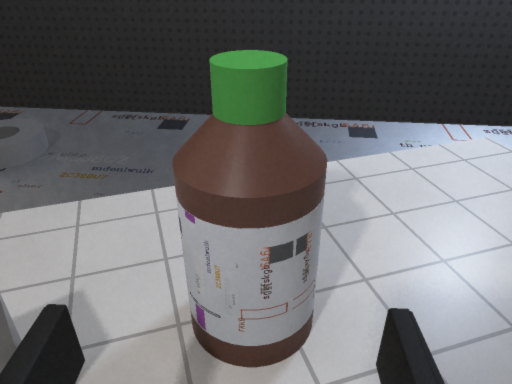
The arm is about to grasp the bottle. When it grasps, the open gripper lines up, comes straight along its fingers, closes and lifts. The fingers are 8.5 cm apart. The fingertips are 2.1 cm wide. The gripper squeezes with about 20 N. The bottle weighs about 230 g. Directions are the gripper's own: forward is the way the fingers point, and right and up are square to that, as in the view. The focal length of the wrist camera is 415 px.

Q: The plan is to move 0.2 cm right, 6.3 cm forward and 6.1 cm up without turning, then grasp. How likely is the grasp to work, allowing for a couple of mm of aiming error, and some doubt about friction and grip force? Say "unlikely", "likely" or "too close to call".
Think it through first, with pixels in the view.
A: Open fingertips: [115, 55] and [370, 55]
Their height above the table: 13.5 cm
Way in: clear.
The fingers overlap it by 0.3 cm from their tips.
They only catch its edge, so the first finger pushes it aside.
Answer: unlikely
